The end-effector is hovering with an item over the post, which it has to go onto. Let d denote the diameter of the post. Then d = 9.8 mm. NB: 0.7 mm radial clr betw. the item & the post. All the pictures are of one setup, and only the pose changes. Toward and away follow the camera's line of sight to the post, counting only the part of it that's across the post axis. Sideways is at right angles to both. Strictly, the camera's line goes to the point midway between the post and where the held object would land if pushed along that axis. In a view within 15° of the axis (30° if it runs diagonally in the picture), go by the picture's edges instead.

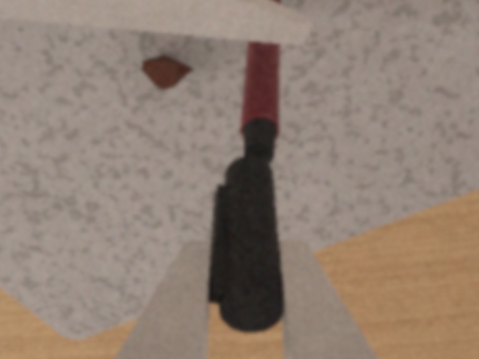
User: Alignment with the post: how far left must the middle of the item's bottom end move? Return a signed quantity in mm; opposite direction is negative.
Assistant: -2.4

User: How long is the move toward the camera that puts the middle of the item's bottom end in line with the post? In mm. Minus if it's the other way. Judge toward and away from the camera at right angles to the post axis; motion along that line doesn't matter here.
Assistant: -0.7

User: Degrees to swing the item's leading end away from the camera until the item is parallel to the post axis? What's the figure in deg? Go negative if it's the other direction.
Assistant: -6.4
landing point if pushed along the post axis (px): (249, 169)
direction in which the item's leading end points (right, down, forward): [0.00, -0.59, 0.81]
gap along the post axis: 2.9 mm

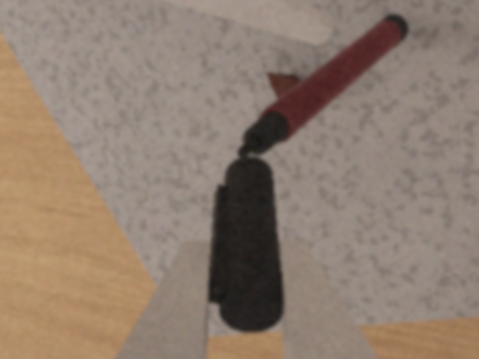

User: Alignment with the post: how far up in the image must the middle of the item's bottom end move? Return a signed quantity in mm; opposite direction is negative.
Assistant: +6.3

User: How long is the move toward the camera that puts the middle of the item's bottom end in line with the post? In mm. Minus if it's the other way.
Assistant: -4.2

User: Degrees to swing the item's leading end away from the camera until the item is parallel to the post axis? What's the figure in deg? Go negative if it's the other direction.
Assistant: -22.1
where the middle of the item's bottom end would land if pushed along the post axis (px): (263, 163)
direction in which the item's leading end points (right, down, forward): [0.00, -0.59, 0.81]
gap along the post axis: 7.9 mm

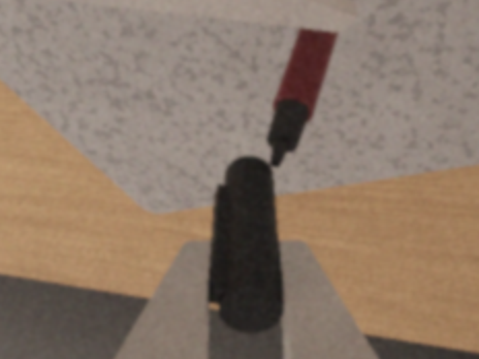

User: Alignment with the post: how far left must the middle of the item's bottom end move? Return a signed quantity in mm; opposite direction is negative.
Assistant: -5.5

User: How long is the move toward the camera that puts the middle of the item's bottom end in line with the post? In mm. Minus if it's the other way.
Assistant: +5.0

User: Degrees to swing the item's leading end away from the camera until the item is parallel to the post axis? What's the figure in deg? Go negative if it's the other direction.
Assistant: -24.4
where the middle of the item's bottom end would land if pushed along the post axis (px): (252, 167)
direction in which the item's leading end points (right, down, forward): [0.00, -0.59, 0.81]
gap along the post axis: 3.0 mm

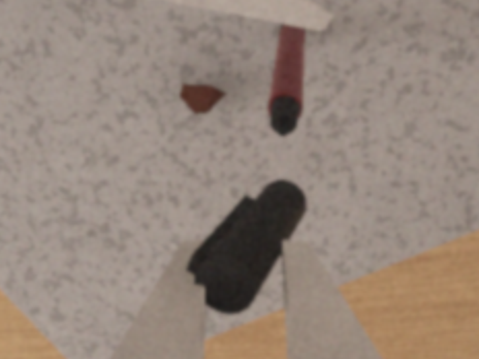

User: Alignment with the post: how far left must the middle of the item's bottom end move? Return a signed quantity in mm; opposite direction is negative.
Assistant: +1.9

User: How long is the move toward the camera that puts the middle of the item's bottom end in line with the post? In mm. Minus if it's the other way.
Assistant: +6.8

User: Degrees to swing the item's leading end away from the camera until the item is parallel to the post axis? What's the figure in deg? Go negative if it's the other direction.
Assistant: -9.6
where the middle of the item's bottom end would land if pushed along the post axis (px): (287, 152)
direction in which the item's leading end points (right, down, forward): [0.29, -0.35, 0.89]
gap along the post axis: 31.6 mm

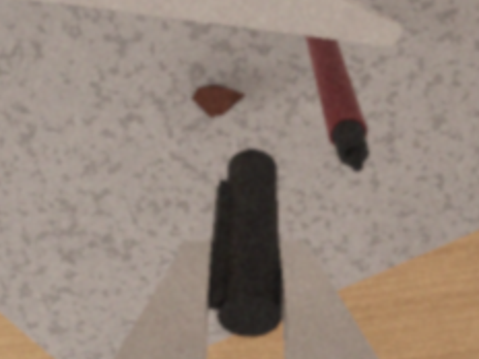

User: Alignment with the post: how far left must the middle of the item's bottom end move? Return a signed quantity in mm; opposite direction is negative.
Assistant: -28.2

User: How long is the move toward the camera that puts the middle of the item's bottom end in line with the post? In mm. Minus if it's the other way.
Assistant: -8.1

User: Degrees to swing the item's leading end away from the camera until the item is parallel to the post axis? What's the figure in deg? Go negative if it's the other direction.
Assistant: +4.8
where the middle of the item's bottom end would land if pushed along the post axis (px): (252, 160)
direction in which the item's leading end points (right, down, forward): [0.02, -0.66, 0.75]
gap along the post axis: 4.3 mm

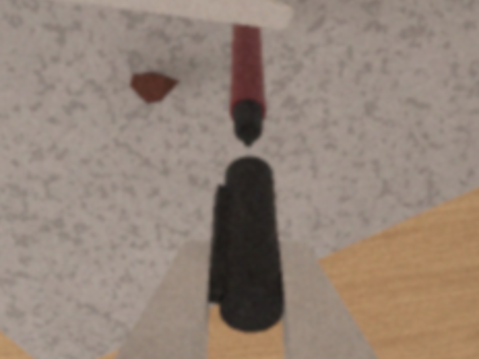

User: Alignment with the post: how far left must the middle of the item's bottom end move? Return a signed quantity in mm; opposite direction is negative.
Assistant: 0.0

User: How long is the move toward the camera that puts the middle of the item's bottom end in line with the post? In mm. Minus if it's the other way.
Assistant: 0.0

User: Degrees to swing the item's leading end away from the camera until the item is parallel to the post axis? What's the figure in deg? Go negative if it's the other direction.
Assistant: 0.0
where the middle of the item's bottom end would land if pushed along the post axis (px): (248, 143)
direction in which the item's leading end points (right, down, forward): [0.00, -0.59, 0.81]
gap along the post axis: 18.2 mm
